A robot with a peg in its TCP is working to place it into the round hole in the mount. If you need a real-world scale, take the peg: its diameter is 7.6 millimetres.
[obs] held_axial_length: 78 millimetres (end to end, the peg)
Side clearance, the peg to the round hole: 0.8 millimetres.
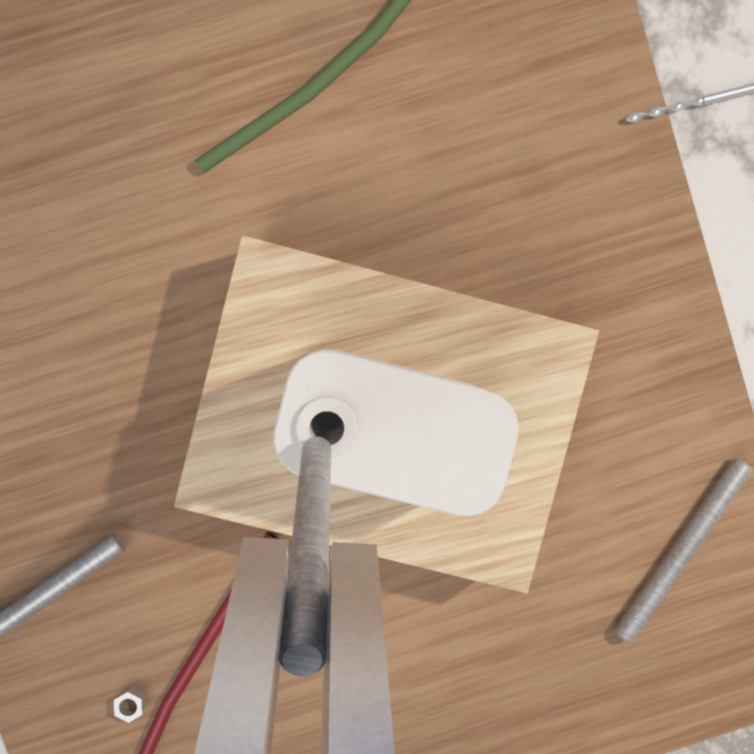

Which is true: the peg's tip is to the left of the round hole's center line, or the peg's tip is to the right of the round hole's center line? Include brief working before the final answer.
Tip at [316, 449], round hole at [326, 428]
Gap along the axis ≈ 2.0 mm
Pushed straight in, it lands at [317, 447]
Its miss has a component of 9.9 px to the left
Scale that way ≈ 3.87 px/mm
Offset = 9.9 / 3.87 = 2.6 mm
So: Left

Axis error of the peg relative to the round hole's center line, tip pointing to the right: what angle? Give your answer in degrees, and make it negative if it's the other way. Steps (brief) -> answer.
Tip at [316, 449]
50 mm back along its center line: [309, 558]
If it were straight, that would be at [307, 488]
The difference has a component of 1.0 px to the right
At about 5.23 px/mm, that's 1.0 / 5.23 = 0.2 mm
Its rear end leans asin(0.2 / 50) = 0° that way
So: 0

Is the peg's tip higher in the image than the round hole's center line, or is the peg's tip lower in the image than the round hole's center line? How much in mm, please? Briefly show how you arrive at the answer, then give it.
Tip at [316, 449], round hole at [326, 428]
Gap along the axis ≈ 2.0 mm
Pushed straight in, it lands at [317, 447]
Its miss has a component of 19.3 px toward the bottom of the picture
Scale that way ≈ 3.84 px/mm
Offset = 19.3 / 3.84 = 5.0 mm
So: Lower, 5.0 mm

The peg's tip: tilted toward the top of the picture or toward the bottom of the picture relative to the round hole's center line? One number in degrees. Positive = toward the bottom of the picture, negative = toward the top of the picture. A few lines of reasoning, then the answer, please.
Tip at [316, 449]
50 mm back along its center line: [309, 558]
If it were straight, that would be at [307, 488]
The difference has a component of 73.4 px toward the bottom of the picture
At about 5.15 px/mm, that's 73.4 / 5.15 = 14.3 mm
Its rear end leans asin(14.3 / 50) = 17° that way, so its tip points toward the top of the picture
So: -17

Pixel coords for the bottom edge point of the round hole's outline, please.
[326, 446]

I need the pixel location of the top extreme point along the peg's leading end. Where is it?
[316, 437]

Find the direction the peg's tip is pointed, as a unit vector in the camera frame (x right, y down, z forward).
[-0.05, -0.34, 0.94]

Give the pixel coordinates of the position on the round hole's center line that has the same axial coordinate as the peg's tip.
[326, 429]

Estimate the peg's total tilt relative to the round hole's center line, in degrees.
17°
